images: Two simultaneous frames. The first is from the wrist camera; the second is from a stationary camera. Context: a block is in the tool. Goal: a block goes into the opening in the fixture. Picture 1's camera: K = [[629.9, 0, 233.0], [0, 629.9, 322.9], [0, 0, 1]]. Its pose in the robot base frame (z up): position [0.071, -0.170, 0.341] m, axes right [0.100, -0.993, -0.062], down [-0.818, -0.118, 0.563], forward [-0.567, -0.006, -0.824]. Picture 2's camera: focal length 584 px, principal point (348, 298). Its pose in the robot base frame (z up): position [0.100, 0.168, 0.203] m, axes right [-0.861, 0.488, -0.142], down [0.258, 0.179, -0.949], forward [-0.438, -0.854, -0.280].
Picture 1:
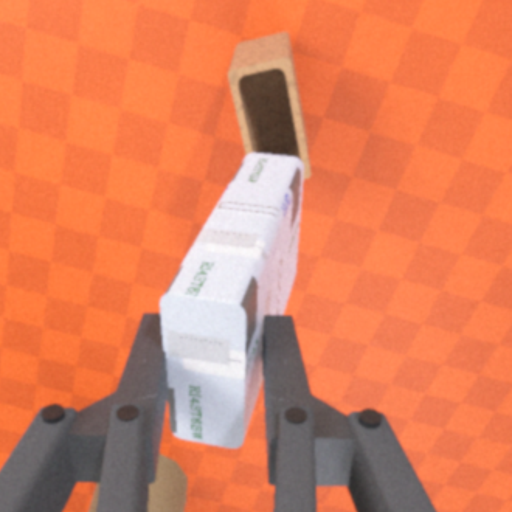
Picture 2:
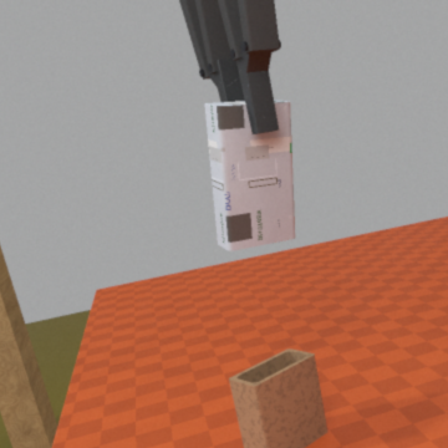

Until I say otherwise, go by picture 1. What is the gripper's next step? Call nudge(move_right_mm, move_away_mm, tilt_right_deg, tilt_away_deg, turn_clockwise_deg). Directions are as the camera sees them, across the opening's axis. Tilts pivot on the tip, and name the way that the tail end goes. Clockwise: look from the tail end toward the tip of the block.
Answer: nudge(-1.3, -6.5, 10, -3, -14)

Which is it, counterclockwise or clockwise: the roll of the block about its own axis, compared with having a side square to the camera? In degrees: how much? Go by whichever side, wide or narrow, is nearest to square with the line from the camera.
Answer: counterclockwise, 18°
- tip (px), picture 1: (271, 220)
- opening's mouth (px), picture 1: (270, 126)
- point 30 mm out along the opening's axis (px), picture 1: (270, 149)
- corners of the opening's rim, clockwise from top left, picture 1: (235, 77), (283, 65), (303, 172), (259, 181)
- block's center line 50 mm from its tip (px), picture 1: (236, 301)
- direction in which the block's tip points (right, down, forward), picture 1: [0.24, -0.58, 0.78]
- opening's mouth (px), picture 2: (272, 366)
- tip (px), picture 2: (257, 240)
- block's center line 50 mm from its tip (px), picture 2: (252, 160)
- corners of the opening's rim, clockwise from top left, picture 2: (234, 377), (288, 350), (309, 355), (255, 383)
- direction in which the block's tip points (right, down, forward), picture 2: [0.00, 0.92, 0.40]
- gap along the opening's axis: 83 mm
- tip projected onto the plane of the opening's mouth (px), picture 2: (280, 362)
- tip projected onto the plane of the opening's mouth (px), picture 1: (273, 141)

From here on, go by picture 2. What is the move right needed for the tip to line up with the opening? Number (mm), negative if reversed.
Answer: -5

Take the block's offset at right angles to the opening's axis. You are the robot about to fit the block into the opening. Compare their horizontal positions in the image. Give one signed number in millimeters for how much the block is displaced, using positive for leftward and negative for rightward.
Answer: -5 mm
